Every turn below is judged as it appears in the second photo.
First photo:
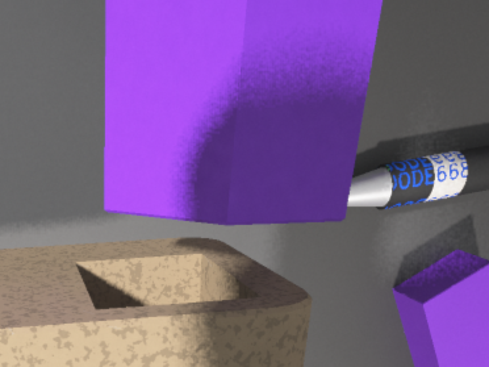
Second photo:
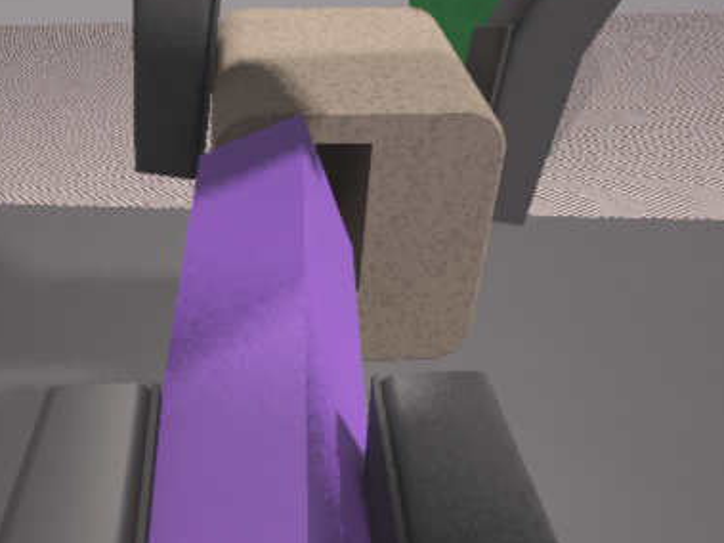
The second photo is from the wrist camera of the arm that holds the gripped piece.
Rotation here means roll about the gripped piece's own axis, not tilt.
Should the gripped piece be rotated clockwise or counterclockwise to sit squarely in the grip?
Clockwise
